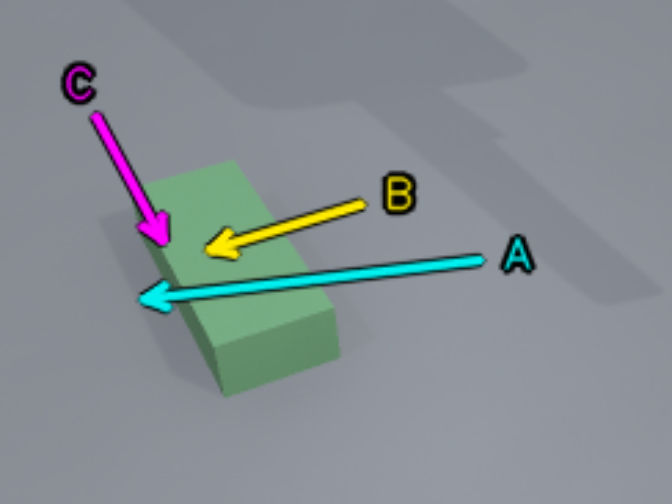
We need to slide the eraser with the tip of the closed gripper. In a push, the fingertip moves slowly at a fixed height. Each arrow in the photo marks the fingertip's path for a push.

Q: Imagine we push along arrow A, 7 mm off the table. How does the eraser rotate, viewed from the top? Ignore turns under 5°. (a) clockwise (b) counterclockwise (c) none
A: a

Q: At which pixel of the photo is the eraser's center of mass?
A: (229, 268)

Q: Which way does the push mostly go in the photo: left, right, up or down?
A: left

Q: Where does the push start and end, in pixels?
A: From (479, 260) to (144, 299)
